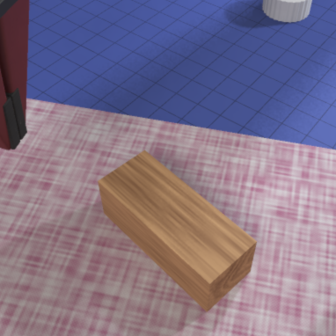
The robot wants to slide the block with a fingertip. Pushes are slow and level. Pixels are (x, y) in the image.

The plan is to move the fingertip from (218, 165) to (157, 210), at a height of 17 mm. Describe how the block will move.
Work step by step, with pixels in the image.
In the image, it goes mostly left.
The center of mass is at (173, 226).
The push's line passes above the center of mass.
Pushing left, above the center of mass, turns it counterclockwise.
Answer: It slides, and turns counterclockwise by about 30° (seen from above).
